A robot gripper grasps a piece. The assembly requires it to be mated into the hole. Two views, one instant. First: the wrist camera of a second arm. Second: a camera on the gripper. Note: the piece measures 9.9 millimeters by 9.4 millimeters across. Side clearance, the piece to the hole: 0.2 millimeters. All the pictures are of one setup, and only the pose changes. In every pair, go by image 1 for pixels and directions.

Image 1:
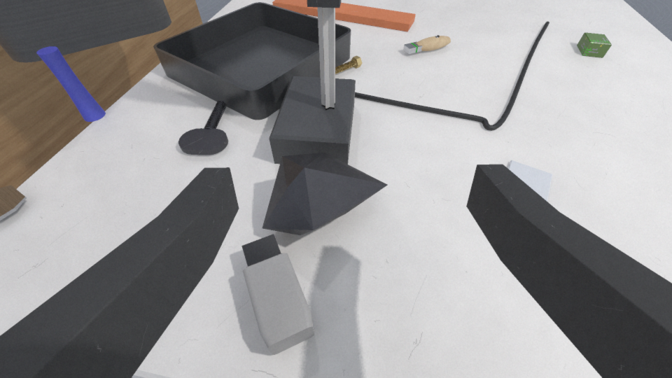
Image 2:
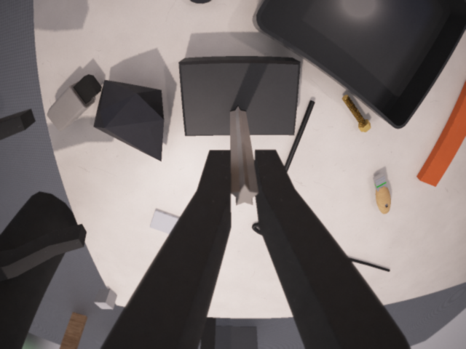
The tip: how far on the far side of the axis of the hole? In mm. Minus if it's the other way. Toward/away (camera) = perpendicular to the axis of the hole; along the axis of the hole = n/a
0.0
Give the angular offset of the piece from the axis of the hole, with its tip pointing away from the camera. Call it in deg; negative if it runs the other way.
0
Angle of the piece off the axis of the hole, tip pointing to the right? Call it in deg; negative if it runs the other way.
0
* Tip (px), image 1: [328, 104]
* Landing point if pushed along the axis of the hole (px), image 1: [328, 106]
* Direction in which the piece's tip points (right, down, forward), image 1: [0.00, 0.65, 0.76]

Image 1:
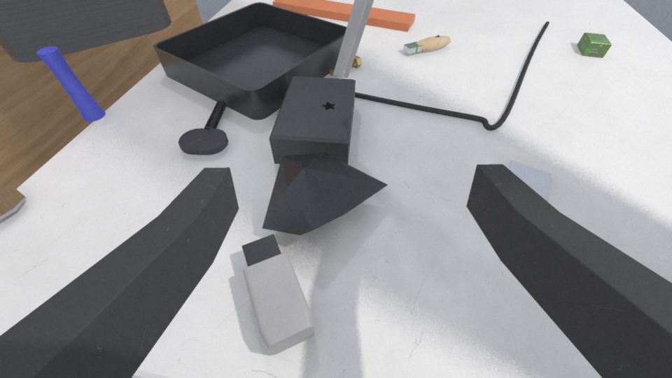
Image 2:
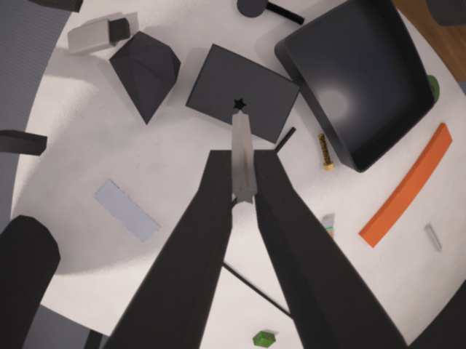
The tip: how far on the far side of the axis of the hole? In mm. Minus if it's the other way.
-0.8
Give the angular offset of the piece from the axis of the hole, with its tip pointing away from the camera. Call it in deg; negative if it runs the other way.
3
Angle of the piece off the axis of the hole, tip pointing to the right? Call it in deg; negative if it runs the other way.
-15
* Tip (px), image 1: [340, 74]
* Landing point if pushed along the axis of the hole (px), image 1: [340, 106]
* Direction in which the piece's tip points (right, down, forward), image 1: [-0.26, 0.58, 0.77]

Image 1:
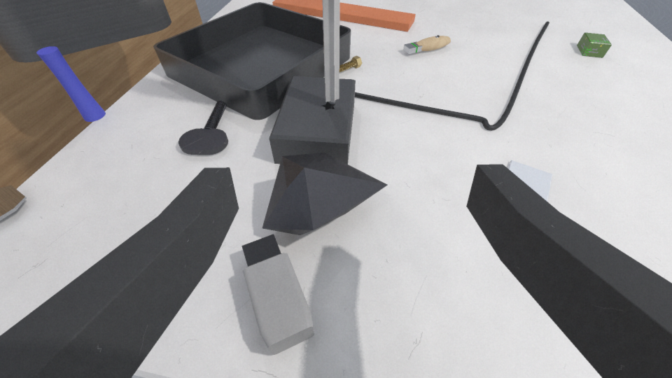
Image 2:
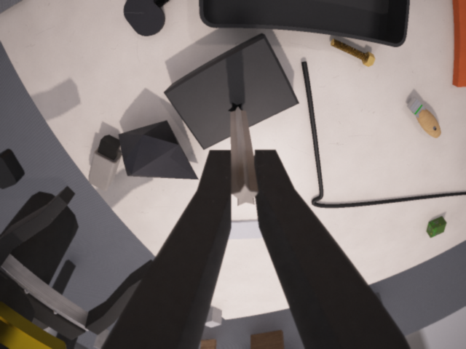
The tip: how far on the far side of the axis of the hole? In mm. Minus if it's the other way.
0.4
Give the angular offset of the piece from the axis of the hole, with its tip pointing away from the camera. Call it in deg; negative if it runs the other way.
-2
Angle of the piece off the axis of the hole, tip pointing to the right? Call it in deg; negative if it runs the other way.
0
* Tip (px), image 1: [331, 99]
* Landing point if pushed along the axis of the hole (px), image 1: [331, 105]
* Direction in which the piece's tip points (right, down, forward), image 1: [0.00, 0.68, 0.74]

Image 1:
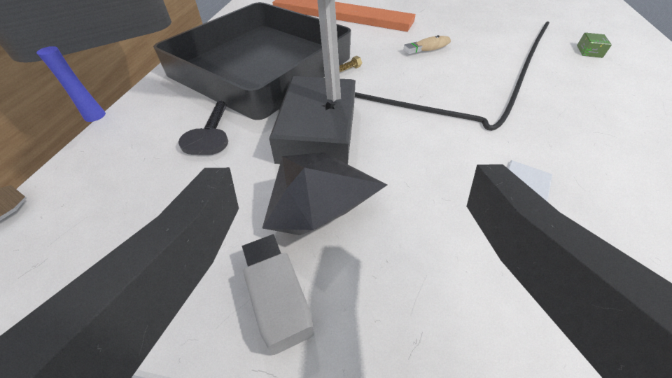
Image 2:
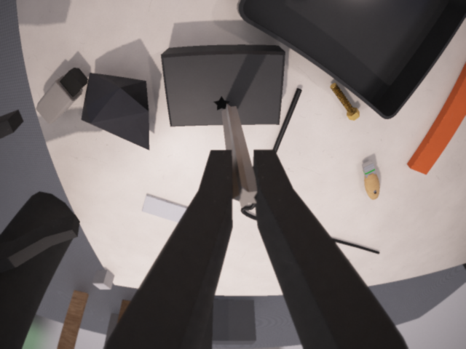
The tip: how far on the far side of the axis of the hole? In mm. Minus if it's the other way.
4.5
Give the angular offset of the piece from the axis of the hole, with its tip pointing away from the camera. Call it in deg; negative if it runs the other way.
-4
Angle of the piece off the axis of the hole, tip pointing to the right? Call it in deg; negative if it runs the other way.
4
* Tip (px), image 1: [334, 98]
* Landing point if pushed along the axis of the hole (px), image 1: [334, 102]
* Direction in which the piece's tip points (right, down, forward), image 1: [0.07, 0.69, 0.72]

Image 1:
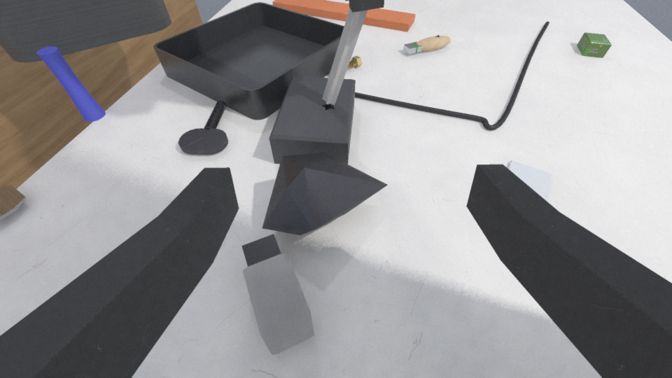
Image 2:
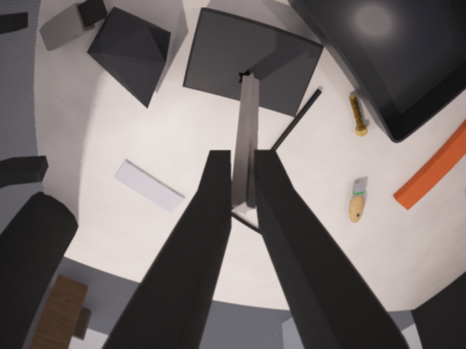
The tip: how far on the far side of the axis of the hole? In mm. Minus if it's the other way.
2.6
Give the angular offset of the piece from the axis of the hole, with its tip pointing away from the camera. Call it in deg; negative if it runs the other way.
2
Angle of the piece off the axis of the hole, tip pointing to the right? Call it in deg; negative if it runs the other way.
-17
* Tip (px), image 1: [329, 101]
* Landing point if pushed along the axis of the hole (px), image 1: [329, 103]
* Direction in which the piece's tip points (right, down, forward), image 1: [-0.29, 0.60, 0.75]
